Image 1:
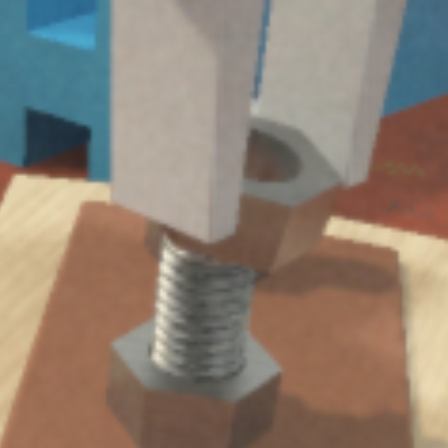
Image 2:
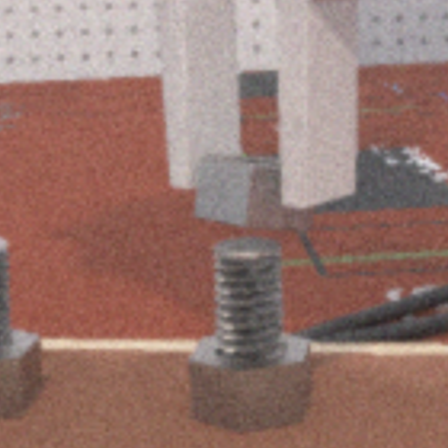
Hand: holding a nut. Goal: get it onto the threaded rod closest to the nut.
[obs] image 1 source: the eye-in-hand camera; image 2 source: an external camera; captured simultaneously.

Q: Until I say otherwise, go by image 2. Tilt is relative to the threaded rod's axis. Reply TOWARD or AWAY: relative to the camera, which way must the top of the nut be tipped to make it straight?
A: TOWARD
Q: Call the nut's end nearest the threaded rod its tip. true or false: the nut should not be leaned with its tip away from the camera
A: false
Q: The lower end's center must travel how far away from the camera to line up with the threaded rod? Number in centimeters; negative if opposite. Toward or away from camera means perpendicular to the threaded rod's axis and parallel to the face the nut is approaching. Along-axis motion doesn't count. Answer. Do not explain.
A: -0.1
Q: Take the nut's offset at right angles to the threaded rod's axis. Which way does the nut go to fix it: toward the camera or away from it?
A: Toward the camera, 1 mm.
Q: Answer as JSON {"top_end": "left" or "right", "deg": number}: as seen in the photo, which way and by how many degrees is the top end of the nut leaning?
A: {"top_end": "right", "deg": 8.2}
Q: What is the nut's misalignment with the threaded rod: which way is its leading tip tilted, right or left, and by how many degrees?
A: Left, 8.2 degrees
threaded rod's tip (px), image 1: (211, 238)
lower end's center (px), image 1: (228, 220)
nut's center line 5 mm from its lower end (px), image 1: (240, 180)
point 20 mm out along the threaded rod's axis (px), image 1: (232, 62)
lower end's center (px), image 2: (254, 221)
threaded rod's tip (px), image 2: (247, 245)
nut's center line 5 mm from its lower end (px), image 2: (258, 186)
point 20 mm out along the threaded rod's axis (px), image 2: (242, 104)
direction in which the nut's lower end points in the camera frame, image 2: [-0.11, 0.99, -0.14]
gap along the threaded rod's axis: 0.3 cm
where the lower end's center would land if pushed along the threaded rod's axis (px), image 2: (255, 242)
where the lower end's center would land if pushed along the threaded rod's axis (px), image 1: (224, 245)
